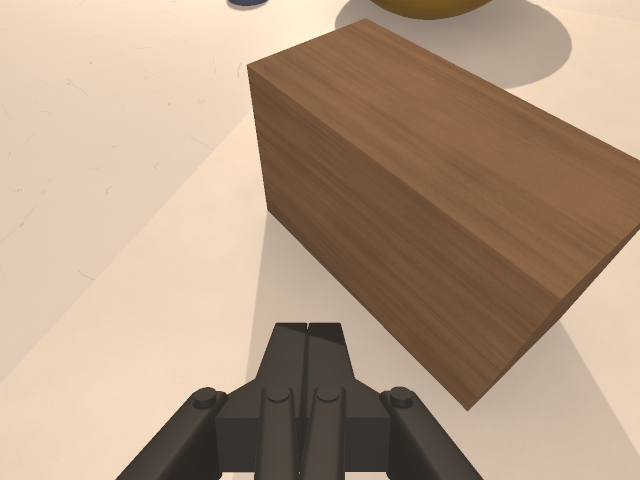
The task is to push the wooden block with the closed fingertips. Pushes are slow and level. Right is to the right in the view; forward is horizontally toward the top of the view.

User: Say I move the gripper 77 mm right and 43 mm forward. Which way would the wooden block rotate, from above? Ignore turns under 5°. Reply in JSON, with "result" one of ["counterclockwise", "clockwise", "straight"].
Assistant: {"result": "counterclockwise"}
